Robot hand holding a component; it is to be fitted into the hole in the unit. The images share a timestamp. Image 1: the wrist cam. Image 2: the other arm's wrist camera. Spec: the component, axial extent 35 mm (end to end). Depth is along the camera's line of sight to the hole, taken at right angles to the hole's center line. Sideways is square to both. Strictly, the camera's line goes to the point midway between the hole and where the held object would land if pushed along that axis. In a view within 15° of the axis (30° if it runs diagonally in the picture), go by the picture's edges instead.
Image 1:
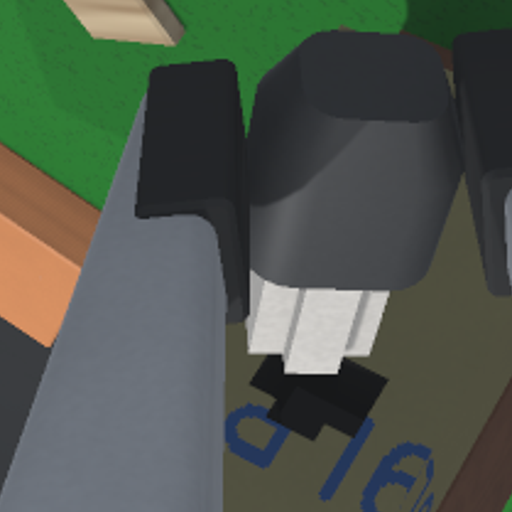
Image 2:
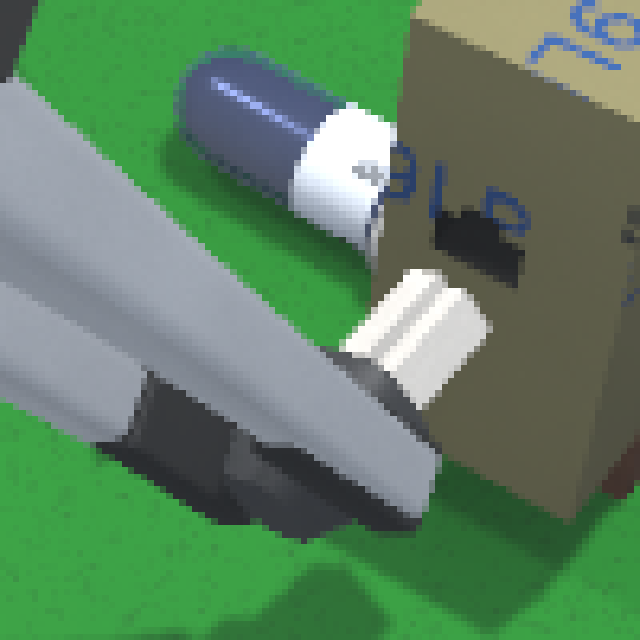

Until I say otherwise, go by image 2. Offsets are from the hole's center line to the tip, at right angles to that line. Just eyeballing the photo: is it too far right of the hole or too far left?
It's too far right.
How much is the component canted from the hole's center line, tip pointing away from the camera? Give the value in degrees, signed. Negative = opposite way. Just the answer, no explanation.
-17
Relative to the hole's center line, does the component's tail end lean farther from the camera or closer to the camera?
farther
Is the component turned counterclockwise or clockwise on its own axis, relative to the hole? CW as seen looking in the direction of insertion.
counterclockwise
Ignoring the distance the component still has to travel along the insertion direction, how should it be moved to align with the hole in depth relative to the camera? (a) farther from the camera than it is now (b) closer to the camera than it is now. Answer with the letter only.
b
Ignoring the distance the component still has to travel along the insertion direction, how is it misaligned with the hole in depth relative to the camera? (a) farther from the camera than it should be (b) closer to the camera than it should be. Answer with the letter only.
a
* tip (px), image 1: [305, 327]
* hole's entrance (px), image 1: [318, 381]
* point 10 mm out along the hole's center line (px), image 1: [311, 339]
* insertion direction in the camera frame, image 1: [0.09, 0.47, 0.88]
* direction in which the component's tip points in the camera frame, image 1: [-0.14, 0.62, 0.77]
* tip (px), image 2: [448, 302]
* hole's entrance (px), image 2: [477, 247]
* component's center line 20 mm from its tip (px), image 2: [343, 419]
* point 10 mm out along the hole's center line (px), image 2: [435, 295]
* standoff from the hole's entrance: 8.9 mm
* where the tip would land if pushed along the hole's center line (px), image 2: [486, 259]
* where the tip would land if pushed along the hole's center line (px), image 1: [312, 366]
